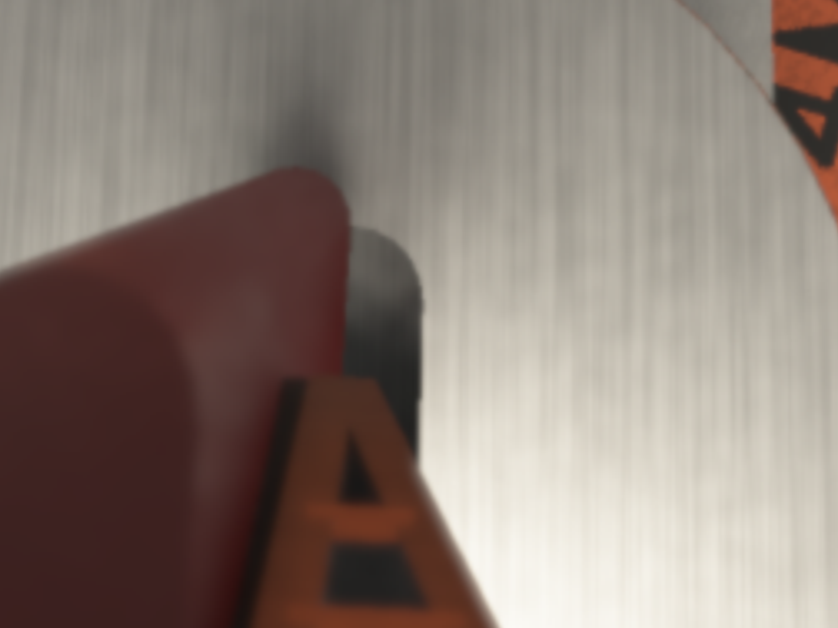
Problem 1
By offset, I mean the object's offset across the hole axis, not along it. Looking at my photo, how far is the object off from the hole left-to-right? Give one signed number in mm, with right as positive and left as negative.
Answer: -6.6 mm

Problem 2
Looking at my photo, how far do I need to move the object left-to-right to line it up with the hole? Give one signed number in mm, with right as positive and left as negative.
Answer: +6.6 mm

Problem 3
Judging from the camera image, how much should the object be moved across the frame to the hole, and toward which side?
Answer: 6.6 mm toward the right

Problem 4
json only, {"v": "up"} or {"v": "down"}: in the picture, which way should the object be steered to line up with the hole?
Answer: {"v": "down"}

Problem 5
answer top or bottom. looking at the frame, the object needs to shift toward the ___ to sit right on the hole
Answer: bottom

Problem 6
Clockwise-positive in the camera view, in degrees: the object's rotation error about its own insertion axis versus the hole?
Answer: 2°
